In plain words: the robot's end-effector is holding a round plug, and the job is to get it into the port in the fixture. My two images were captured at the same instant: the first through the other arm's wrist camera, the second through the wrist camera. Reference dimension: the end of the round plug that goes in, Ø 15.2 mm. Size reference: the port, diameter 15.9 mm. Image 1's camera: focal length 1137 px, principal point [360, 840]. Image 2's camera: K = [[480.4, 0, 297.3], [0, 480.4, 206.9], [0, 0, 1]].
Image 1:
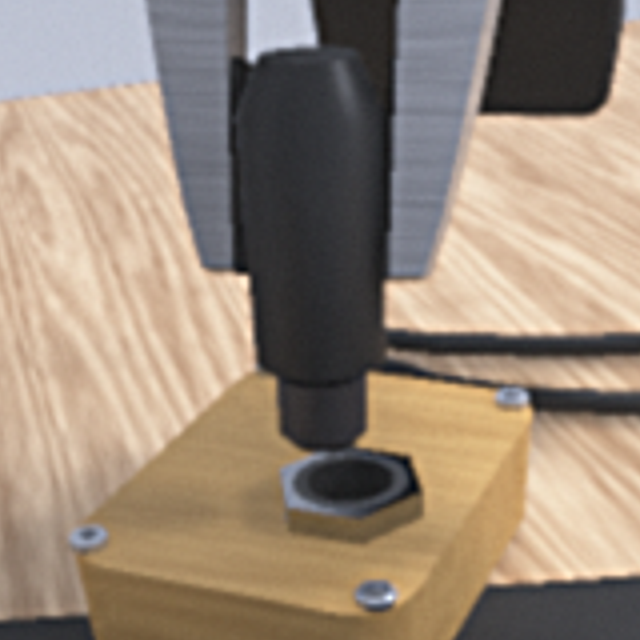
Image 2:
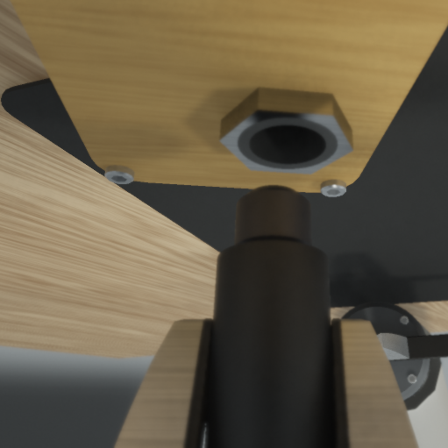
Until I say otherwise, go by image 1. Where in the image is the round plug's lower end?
[324, 440]
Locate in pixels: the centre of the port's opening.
[350, 480]
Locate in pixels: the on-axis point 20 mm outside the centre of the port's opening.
[344, 368]
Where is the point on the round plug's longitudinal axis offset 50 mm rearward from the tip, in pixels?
[309, 93]
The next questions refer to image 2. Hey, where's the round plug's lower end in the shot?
[273, 197]
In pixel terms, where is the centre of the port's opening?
[287, 145]
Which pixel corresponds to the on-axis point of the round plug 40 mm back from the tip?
[271, 405]
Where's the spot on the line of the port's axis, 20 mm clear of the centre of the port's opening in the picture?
[286, 237]
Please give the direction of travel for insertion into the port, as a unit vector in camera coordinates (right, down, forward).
[0.00, -0.92, 0.39]
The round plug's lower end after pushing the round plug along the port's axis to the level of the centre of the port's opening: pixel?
[274, 157]
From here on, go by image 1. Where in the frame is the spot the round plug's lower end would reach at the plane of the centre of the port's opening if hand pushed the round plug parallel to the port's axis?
[327, 492]
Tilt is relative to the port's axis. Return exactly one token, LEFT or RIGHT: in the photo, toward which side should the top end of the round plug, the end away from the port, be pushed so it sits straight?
LEFT
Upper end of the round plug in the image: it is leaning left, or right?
right
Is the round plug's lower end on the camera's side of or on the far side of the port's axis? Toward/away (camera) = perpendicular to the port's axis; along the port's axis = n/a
Camera's side
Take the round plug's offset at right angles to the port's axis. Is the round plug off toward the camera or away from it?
toward
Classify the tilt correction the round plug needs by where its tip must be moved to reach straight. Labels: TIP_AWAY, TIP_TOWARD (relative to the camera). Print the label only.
TIP_AWAY
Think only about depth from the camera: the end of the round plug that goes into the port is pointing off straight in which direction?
Toward the camera
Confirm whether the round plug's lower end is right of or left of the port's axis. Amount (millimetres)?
Left, 4.1 mm
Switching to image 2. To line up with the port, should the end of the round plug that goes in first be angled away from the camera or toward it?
toward
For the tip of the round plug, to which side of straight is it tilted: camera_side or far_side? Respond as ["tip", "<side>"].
["tip", "far_side"]
